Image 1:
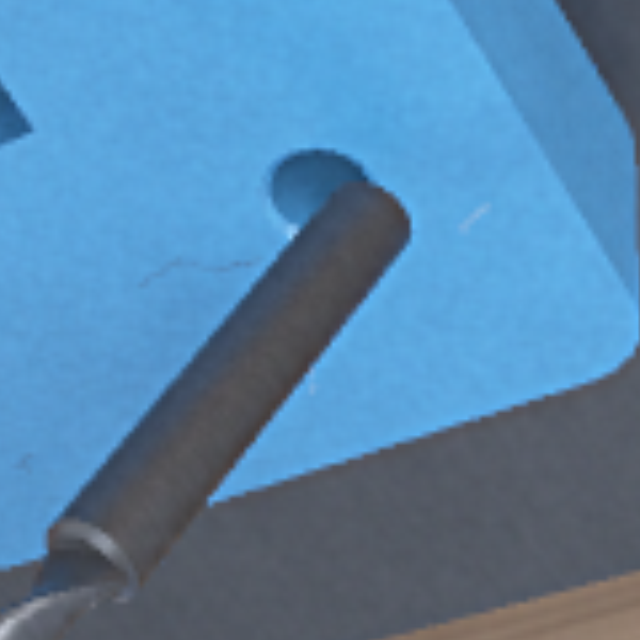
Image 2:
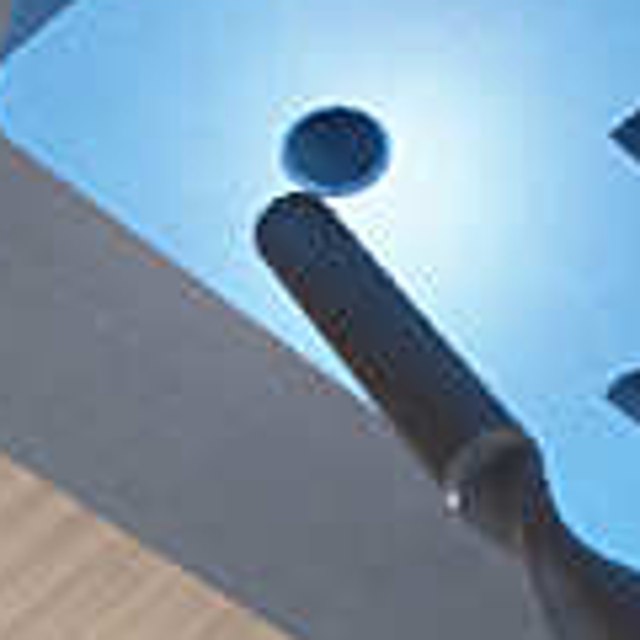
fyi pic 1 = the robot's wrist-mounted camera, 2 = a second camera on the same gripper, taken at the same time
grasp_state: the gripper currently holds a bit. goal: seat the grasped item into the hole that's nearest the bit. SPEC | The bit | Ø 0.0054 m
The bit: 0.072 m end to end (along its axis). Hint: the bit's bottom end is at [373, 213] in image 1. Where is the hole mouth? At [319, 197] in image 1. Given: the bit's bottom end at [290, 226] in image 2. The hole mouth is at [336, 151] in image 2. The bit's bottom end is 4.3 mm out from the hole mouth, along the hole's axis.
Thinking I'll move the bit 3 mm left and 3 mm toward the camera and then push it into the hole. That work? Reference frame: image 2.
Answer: No. That move goes the wrong way. Swing the bit's back end 19.3° left and 8.0° away from the camera, pivoting on its leading end. Move the bit 3 mm right and 3 mm toward the camera. Then guide it straight in.
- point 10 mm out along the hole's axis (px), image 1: [301, 293]
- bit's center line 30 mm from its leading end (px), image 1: [112, 535]
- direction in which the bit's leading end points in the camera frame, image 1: [0.59, -0.54, 0.60]
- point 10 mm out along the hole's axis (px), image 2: [338, 237]
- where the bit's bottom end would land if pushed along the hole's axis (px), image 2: [290, 189]
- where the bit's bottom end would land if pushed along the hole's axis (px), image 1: [379, 173]

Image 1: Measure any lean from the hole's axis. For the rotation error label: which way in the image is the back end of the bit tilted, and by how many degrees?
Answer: Left, 20.2°

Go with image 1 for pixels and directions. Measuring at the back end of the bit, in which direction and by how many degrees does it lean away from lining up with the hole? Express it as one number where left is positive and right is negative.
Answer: +20.2°

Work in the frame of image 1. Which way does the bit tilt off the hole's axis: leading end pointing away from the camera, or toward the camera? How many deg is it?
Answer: toward, 5.3°

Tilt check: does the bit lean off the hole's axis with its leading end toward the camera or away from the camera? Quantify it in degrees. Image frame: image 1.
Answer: toward, 5.3°
